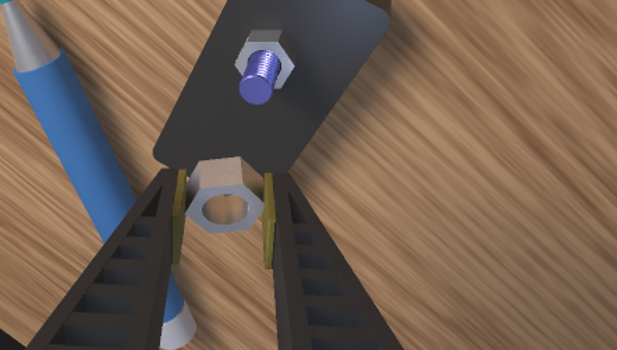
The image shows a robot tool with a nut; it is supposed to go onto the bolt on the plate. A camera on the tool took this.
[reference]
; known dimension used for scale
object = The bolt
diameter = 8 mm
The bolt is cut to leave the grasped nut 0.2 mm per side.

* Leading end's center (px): [223, 181]
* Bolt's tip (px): [255, 90]
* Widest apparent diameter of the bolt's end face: 34 px
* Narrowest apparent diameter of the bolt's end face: 28 px
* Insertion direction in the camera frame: [0.26, -0.53, 0.81]
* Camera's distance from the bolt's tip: 14.7 cm
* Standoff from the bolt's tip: 33.0 mm
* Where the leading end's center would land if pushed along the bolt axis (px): [255, 91]

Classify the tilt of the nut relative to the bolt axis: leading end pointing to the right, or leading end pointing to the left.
Left

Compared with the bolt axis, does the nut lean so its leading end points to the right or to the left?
Left

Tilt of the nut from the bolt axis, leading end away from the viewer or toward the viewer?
Toward
